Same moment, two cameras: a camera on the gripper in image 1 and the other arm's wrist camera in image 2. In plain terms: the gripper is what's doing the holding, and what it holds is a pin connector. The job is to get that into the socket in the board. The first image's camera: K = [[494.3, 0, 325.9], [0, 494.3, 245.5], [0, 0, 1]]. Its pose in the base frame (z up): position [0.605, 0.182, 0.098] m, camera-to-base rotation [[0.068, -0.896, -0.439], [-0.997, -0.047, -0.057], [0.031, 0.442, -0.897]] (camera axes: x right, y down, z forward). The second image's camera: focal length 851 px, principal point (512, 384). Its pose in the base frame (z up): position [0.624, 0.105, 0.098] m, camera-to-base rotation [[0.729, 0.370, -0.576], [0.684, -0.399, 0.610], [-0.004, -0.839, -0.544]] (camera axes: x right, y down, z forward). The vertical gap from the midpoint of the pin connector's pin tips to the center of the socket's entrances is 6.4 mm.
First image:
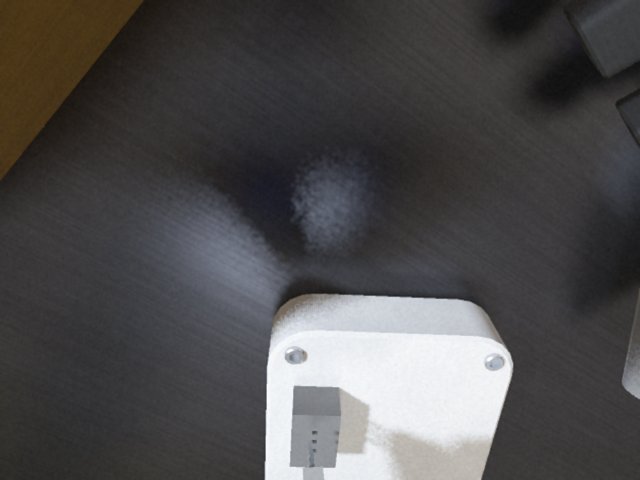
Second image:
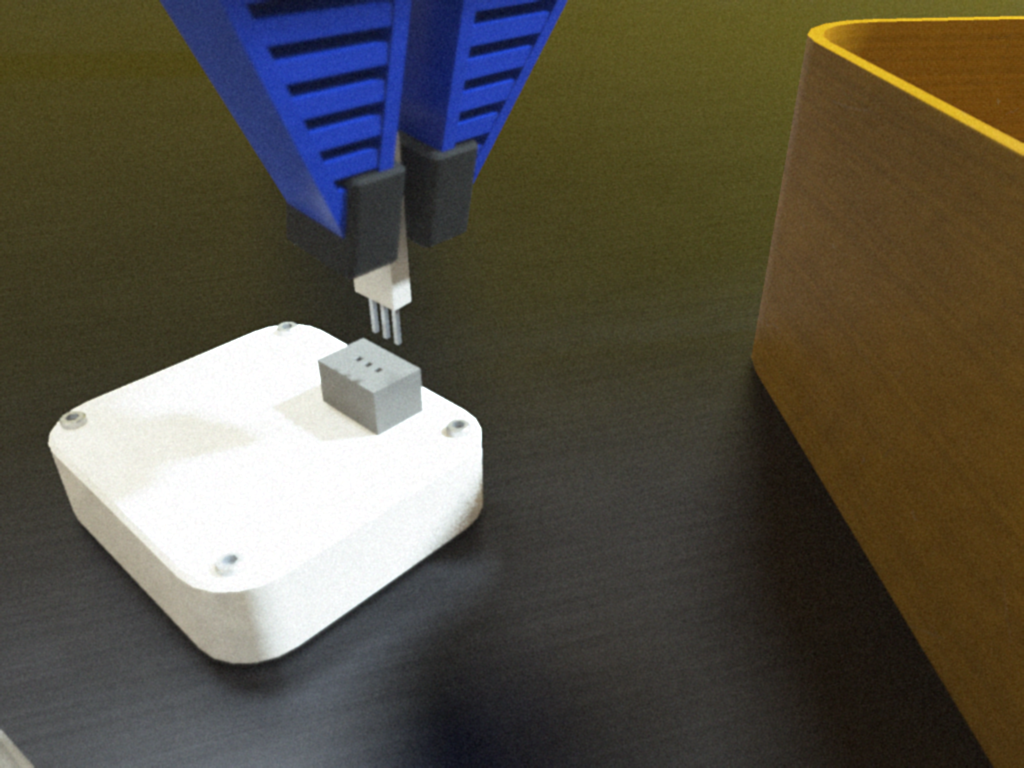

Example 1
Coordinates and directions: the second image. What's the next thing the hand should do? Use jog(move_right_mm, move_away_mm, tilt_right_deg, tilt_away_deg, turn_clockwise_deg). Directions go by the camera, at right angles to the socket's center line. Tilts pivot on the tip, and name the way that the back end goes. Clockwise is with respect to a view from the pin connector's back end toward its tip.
jog(-3.5, 2.8, 0, 5, 4)
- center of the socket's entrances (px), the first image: (314, 442)
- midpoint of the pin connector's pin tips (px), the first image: (310, 452)
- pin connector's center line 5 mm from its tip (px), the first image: (312, 473)
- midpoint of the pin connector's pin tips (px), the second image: (386, 337)
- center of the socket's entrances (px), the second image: (368, 364)
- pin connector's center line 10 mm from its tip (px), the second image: (381, 283)
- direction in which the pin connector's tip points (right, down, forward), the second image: [-0.01, 0.79, 0.62]
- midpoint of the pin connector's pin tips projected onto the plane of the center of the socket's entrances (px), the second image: (390, 370)
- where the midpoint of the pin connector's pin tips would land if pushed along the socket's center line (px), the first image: (310, 426)
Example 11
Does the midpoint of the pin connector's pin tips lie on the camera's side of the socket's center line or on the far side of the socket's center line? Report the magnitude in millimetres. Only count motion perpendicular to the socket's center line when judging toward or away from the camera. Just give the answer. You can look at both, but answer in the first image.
4.4 mm to the camera's side
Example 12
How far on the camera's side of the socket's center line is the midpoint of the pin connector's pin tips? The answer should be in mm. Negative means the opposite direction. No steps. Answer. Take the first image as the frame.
4.4
